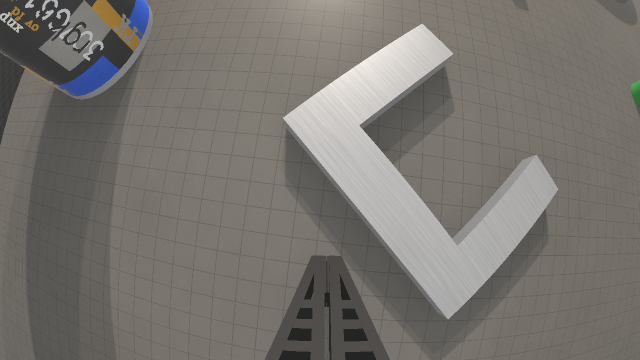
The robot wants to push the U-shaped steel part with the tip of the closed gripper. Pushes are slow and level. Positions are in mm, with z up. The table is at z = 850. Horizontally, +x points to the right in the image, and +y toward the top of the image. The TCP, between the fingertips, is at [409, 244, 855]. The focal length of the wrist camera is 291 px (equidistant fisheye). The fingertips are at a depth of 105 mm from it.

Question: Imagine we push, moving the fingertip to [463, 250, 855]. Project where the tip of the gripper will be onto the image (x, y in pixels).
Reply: [461, 243]

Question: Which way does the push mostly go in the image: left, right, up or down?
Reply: right

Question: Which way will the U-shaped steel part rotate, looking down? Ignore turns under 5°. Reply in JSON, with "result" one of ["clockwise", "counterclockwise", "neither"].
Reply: {"result": "counterclockwise"}
